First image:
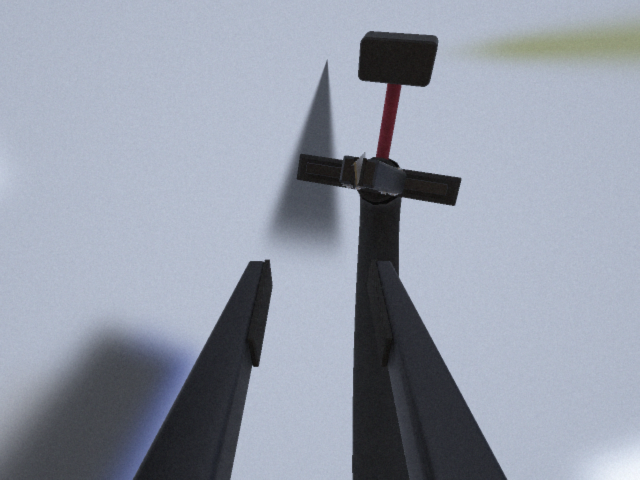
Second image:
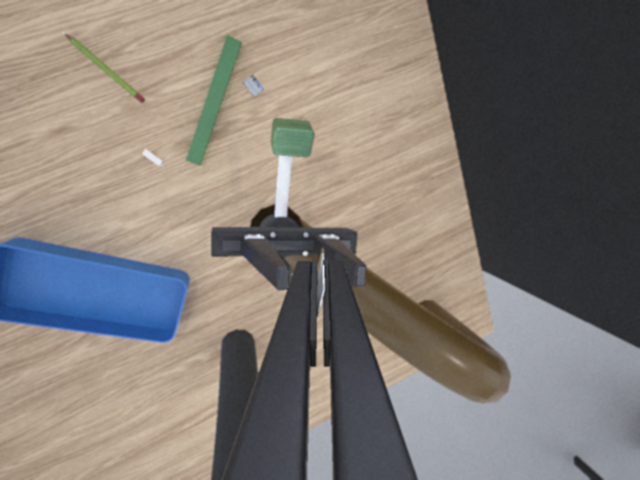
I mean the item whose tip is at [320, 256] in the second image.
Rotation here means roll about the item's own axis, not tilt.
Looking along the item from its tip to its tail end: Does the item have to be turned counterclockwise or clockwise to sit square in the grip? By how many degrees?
clockwise, 12°
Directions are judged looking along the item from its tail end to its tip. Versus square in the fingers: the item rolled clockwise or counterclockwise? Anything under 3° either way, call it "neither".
clockwise
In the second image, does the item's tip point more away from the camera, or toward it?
away
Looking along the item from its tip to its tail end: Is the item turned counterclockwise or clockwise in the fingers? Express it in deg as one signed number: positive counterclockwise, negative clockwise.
12
